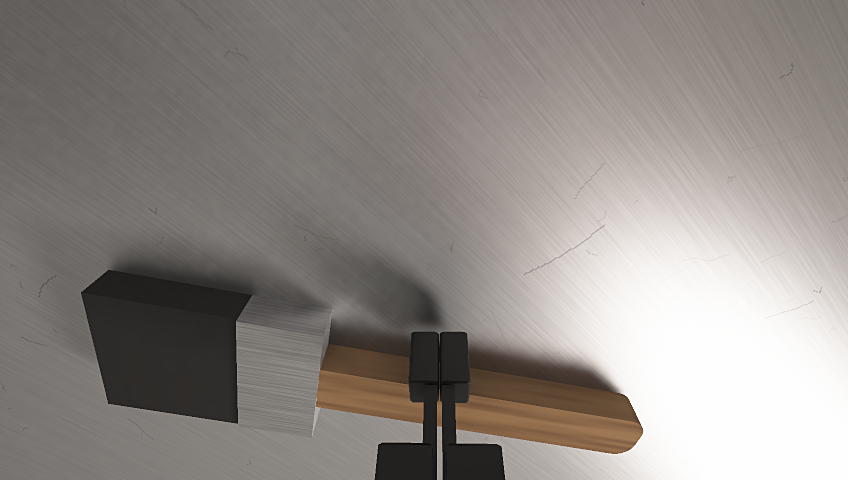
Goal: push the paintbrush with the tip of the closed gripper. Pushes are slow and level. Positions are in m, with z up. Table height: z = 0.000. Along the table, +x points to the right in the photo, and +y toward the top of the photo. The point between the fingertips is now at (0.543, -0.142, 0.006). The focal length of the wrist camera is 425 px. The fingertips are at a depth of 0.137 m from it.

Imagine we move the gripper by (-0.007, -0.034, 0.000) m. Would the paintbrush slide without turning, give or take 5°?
No
